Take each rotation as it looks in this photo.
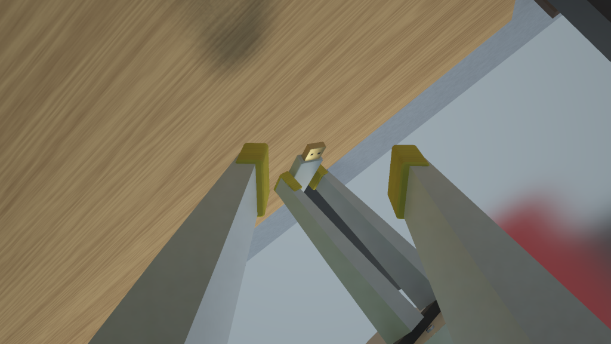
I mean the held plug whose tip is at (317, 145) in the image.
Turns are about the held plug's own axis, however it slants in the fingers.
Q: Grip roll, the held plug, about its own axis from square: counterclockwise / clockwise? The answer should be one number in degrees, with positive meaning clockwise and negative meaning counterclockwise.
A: 15
